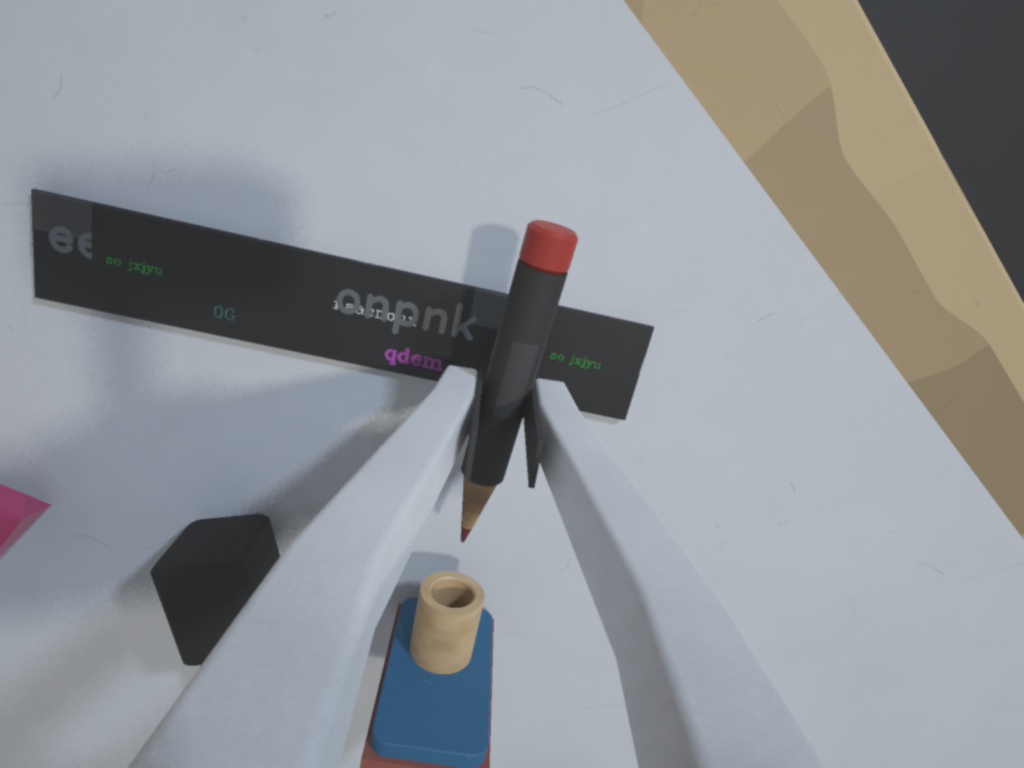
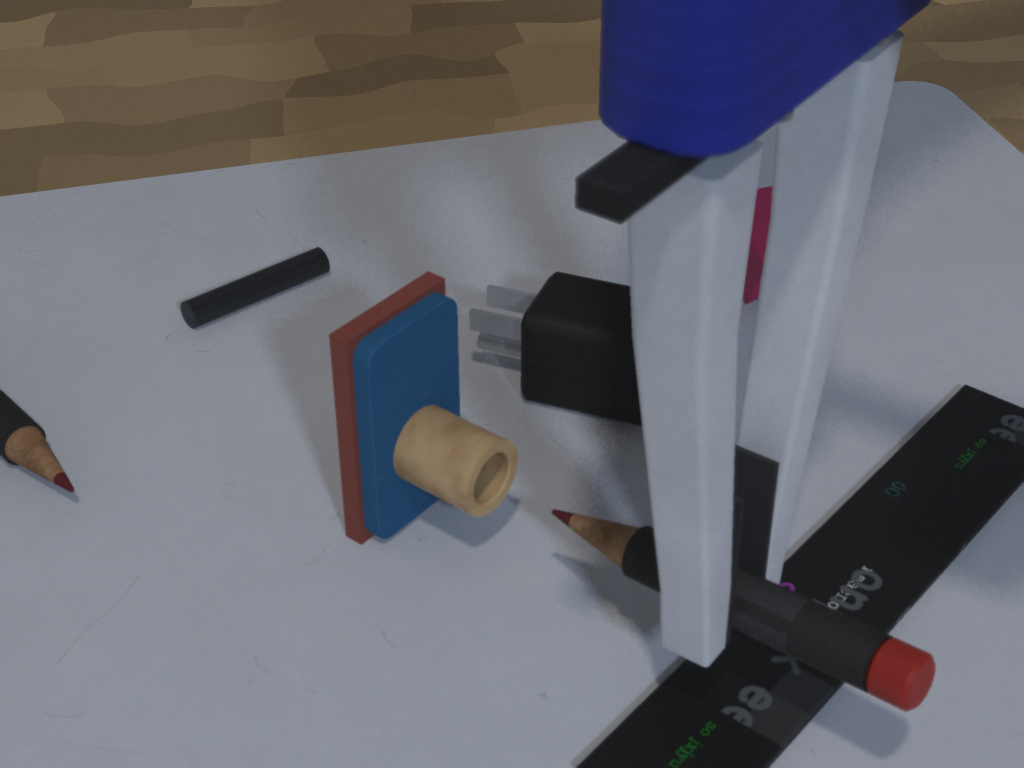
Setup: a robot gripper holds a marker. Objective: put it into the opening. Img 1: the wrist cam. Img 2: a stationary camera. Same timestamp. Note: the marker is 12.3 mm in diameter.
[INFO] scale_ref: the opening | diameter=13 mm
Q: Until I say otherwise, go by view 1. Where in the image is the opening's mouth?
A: (452, 591)

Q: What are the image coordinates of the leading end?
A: (462, 541)

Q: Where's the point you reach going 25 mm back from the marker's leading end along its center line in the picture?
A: (482, 472)

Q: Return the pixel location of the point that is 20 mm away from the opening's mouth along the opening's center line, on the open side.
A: (464, 536)

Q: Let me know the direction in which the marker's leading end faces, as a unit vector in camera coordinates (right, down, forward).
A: [-0.26, 0.87, 0.43]

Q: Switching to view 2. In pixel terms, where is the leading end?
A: (553, 511)

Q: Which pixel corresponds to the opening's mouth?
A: (492, 478)

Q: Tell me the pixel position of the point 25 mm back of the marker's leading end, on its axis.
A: (639, 551)

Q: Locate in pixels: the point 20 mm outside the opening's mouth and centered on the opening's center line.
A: (561, 513)

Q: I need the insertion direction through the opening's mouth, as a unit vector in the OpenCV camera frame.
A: [-0.79, -0.37, 0.50]

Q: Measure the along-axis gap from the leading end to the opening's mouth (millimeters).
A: 17.7

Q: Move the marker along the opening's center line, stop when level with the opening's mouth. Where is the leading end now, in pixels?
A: (493, 481)

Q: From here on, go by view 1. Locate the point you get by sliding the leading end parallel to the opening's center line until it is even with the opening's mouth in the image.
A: (452, 590)

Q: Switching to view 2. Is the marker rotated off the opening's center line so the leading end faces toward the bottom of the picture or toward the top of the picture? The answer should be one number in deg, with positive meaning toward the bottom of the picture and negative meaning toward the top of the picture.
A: +1

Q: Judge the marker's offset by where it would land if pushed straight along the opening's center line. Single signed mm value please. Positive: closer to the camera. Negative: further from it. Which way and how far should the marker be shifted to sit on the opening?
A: 0.6

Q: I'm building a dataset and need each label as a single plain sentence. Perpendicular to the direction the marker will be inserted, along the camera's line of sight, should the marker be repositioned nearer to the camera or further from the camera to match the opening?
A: It should be repositioned nearer to the camera.

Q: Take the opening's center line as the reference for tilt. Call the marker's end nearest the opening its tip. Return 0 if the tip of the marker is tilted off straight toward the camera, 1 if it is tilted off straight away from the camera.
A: 1

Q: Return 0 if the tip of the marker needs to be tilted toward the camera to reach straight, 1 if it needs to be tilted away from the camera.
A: 0

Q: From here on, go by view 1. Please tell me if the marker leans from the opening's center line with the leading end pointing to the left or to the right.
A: Left
